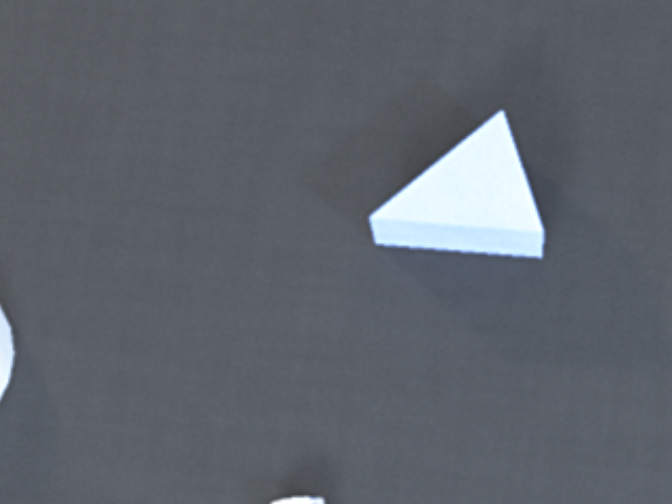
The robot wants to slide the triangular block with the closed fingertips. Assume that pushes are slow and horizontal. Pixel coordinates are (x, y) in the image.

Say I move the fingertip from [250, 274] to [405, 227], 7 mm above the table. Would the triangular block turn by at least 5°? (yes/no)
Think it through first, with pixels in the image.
In the image, it goes mostly right.
The center of mass is at [472, 200]. Projected to the push's height, it's at [473, 207].
The push's line passes through the center of mass.
Pushing right, through the center of mass, slides it with almost no turn.
Answer: no
